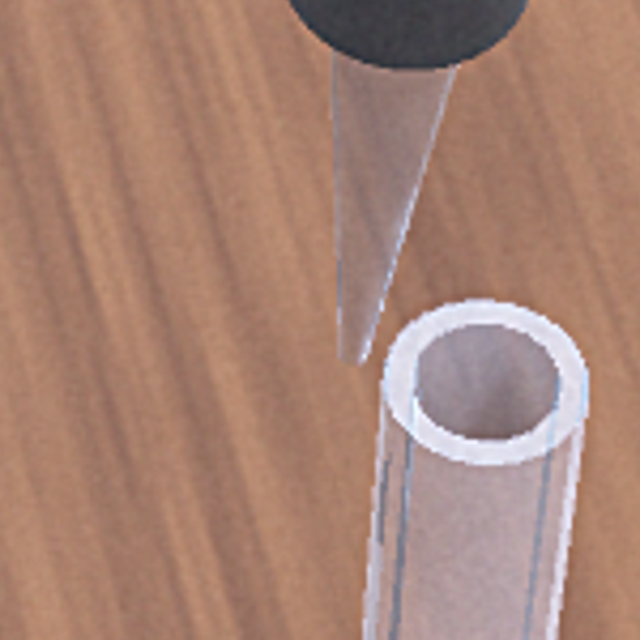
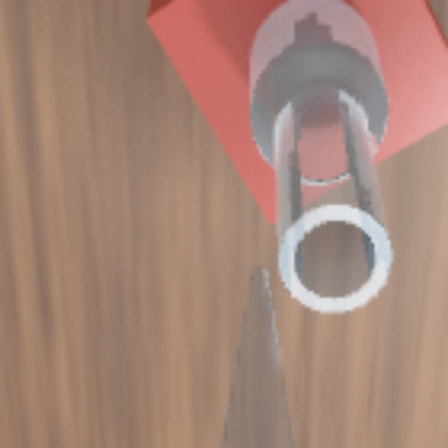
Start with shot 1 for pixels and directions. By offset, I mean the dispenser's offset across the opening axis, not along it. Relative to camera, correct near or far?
Far
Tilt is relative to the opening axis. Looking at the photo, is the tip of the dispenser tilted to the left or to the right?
To the left.
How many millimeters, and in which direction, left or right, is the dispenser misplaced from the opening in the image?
10 mm, left
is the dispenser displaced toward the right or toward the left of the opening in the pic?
toward the left
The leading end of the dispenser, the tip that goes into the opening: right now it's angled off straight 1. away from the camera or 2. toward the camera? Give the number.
1
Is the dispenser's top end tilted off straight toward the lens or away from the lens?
Toward the lens, 6 degrees.
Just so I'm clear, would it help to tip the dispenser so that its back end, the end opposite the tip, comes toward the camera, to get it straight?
No
